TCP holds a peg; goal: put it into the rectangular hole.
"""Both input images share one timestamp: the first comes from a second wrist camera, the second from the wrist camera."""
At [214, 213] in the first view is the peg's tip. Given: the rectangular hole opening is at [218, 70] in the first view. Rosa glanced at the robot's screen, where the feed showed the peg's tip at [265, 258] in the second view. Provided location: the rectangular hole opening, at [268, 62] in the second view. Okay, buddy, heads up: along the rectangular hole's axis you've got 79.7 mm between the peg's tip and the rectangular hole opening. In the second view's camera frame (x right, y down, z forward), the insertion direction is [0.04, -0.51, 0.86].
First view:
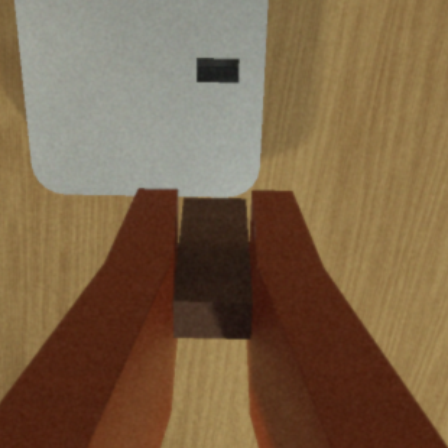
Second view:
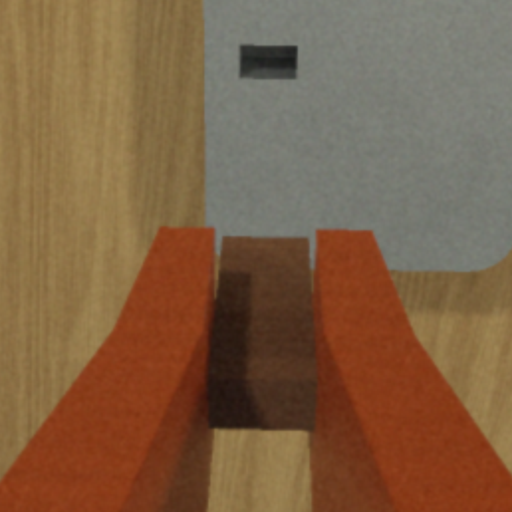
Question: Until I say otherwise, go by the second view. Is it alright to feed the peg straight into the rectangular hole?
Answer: Yes. It's lined up and straight, so push it straight in.
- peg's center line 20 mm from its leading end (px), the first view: [213, 277]
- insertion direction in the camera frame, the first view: [0.04, -0.51, 0.86]
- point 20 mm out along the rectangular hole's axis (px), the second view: [267, 97]
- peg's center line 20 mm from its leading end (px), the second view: [263, 346]
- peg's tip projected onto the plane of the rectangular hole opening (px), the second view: [269, 62]
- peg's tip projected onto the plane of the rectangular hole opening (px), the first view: [217, 70]

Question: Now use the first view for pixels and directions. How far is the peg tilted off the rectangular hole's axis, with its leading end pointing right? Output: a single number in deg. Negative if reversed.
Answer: 0
